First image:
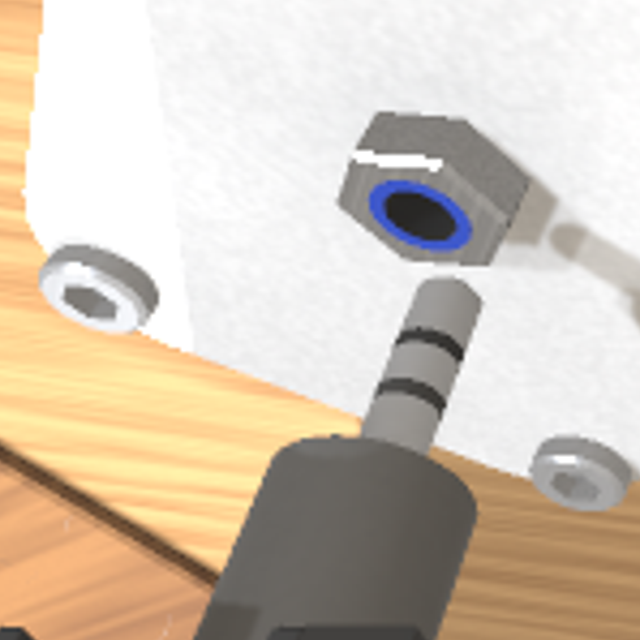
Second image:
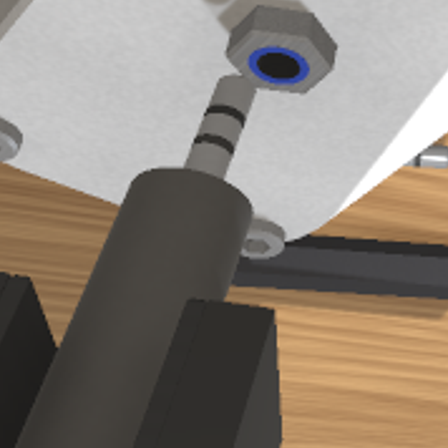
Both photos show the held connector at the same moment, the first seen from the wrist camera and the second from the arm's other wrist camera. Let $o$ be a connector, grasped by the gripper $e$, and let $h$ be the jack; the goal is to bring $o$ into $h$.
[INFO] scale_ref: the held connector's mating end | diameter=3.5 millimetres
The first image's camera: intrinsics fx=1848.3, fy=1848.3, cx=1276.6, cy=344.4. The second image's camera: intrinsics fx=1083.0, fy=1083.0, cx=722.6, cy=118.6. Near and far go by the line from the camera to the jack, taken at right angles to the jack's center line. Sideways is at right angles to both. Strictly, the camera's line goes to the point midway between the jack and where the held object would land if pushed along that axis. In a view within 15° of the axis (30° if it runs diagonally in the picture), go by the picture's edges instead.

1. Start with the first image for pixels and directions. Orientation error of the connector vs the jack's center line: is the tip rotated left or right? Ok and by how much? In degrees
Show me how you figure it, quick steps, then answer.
Tip at [452, 291]
20 mm back along its center line: [336, 593]
If it were straight, that would be at [299, 590]
The difference has a component of 34.1 px right
At about 21.99 px/mm, that's 34.1 / 21.99 = 1.6 mm
Its tail end leans asin(1.6 / 20) = 5° that way, so its tip points left
So: Left, 5°
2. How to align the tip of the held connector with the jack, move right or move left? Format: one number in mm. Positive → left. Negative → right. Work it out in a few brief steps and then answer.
Tip at [452, 291], jack at [420, 216]
Gap along the axis ≈ 4.1 mm
Pushed straight in, it lands at [479, 239]
Its miss has a component of 62.8 px right
Scale that way ≈ 18.95 px/mm
Offset = 62.8 / 18.95 = 3.3 mm
So: 3.3
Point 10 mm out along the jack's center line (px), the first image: [347, 349]
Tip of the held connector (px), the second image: [238, 83]
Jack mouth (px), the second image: [278, 65]
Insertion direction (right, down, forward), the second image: [-0.08, -0.78, 0.62]
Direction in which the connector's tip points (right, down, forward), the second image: [0.00, -0.77, 0.64]
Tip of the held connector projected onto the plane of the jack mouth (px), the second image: [246, 51]
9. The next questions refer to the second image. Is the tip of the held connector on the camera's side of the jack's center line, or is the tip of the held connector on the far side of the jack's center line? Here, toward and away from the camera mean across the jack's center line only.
Camera's side
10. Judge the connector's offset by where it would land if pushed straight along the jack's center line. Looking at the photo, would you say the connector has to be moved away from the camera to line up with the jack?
Yes
